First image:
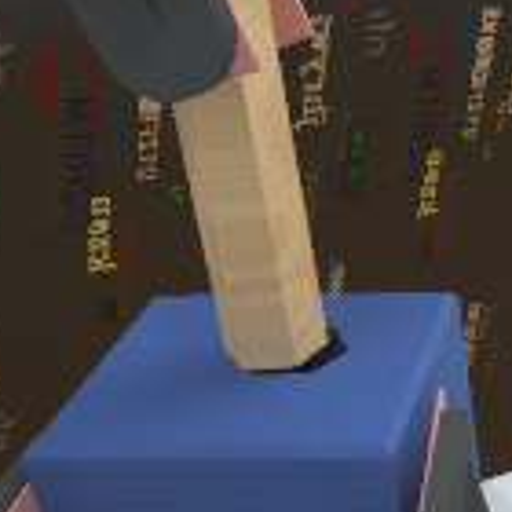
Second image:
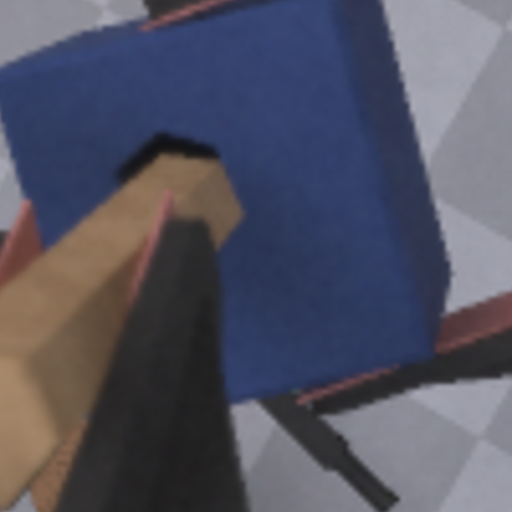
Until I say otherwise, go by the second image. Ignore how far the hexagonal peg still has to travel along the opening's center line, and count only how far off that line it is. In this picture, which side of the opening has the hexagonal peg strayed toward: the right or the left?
It has strayed toward the right.

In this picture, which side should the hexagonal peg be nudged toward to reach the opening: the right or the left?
It should be nudged toward the left.

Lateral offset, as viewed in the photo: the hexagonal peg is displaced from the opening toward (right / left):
Right

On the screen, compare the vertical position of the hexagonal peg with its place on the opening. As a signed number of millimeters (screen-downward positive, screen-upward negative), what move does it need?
-1.8 mm

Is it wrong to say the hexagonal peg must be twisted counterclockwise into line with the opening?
Yes
